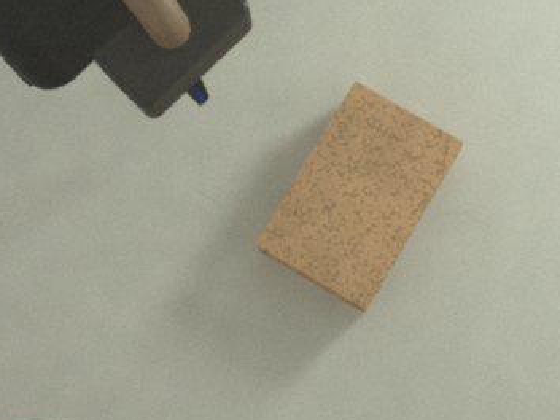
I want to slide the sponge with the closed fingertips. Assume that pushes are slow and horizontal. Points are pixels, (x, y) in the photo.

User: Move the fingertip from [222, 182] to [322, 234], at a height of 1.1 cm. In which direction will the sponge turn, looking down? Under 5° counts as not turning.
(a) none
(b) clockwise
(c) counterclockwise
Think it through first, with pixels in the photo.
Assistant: In the photo, it goes mostly right.
The center of mass is at [360, 198].
The push's line passes below the center of mass.
Pushing right, below the center of mass, turns it counterclockwise.
Answer: c
